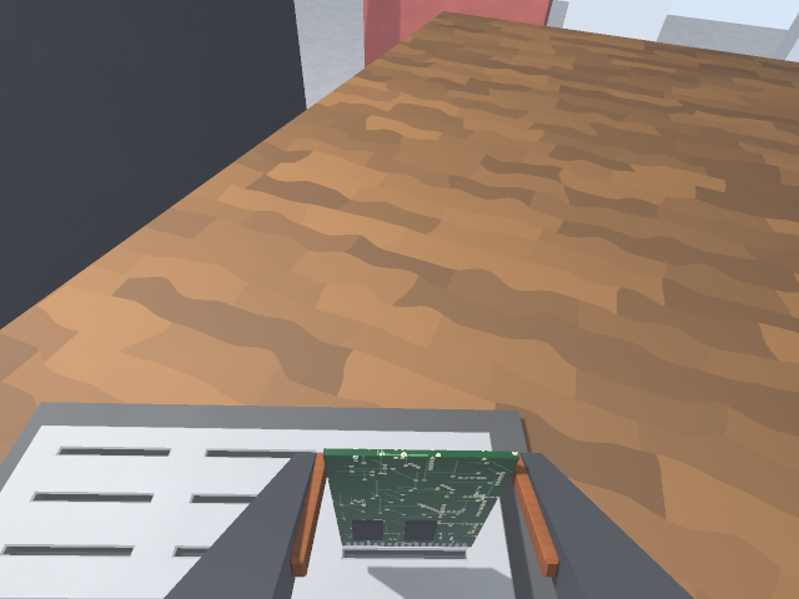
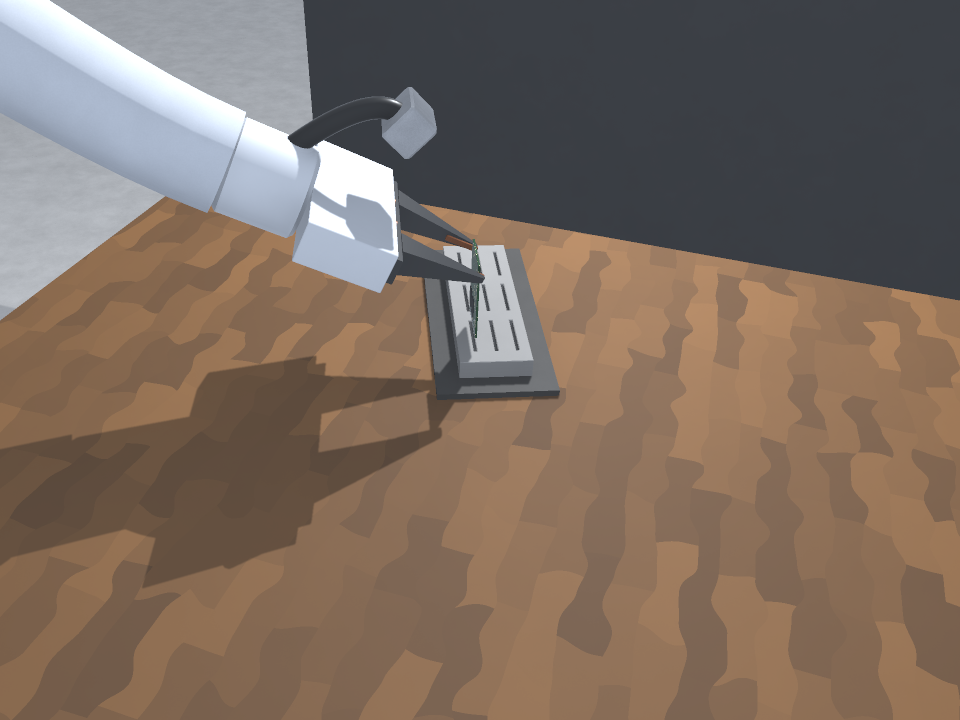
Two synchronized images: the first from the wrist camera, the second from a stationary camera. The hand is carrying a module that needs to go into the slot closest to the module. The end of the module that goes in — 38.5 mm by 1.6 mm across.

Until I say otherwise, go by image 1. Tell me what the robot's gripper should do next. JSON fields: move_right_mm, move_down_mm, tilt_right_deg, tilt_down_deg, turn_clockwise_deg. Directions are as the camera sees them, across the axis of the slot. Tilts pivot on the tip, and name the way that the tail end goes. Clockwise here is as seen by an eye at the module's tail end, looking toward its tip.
{"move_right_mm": 0.1, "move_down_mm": -0.2, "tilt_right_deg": 0, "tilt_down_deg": 0, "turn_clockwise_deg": 0}
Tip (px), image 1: x=406, y=543
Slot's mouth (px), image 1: x=405, y=553
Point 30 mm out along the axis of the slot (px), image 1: x=410, y=523
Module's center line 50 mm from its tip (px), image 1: x=417, y=477
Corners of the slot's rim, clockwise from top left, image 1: x=344, y=549, x=466, y=550, x=467, y=558, x=343, y=557
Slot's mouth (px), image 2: x=472, y=335
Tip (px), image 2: x=473, y=323
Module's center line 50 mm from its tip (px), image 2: x=475, y=266
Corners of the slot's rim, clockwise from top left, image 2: x=468, y=321, x=471, y=321, x=477, y=351, x=473, y=351
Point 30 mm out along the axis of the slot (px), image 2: x=474, y=303
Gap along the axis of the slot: 11.8 mm
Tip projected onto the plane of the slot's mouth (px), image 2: x=472, y=335
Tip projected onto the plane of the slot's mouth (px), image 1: x=405, y=554
